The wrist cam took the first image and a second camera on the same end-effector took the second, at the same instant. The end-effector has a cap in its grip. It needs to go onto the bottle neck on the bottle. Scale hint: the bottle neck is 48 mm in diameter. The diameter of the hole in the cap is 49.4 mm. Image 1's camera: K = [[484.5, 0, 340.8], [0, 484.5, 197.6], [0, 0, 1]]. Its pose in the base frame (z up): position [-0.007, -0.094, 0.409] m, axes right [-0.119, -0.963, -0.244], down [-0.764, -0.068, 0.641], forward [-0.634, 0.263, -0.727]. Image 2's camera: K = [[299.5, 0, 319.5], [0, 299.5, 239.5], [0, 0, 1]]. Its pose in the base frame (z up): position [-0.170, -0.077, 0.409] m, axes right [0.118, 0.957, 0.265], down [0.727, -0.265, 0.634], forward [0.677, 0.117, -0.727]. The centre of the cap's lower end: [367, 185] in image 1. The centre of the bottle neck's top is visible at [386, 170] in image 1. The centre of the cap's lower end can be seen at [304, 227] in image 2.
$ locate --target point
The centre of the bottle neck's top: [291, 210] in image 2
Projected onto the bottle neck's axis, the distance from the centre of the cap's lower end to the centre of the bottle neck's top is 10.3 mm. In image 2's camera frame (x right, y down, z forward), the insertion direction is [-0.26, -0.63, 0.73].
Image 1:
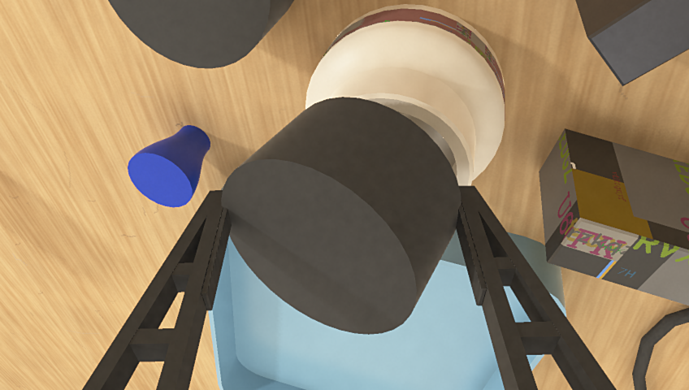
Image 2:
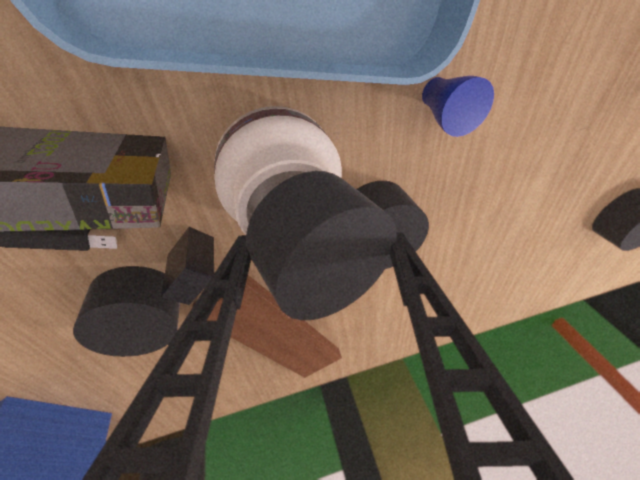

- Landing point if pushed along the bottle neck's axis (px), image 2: [299, 213]
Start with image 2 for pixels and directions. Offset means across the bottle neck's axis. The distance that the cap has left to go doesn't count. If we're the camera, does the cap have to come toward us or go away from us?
toward us
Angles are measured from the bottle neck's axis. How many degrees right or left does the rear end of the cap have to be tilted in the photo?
15° left.
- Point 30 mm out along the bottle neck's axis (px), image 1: [364, 244]
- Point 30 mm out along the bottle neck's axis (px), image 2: [307, 256]
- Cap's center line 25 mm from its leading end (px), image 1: [319, 244]
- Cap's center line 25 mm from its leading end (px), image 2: [335, 263]
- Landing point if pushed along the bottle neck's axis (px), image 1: [375, 162]
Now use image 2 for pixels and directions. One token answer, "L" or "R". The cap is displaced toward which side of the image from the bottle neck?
R
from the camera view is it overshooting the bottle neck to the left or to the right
to the right
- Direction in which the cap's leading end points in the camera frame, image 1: [0.49, -0.58, 0.65]
